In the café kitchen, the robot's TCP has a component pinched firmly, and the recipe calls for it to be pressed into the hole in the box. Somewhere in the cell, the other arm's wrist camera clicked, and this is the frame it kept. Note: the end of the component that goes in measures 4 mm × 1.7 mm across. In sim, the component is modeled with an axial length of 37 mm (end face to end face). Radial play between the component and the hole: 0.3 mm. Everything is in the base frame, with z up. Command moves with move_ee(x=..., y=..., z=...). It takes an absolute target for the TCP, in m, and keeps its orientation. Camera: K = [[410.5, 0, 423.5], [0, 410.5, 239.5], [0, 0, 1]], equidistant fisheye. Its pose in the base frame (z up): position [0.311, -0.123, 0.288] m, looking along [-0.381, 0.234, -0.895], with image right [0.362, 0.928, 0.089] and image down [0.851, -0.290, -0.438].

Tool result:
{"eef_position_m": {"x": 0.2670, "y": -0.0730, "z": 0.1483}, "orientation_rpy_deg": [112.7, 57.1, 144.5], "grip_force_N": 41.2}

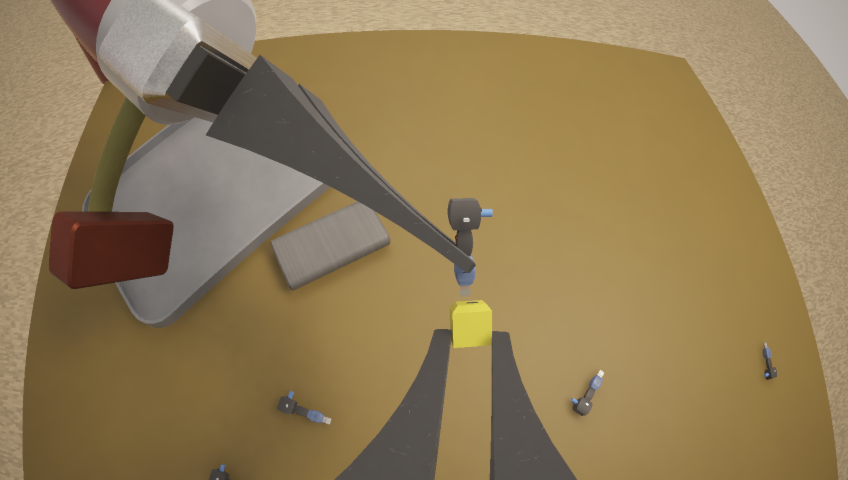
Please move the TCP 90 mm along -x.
move_ee(x=0.1770, y=-0.0730, z=0.1483)
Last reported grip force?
41.2 N
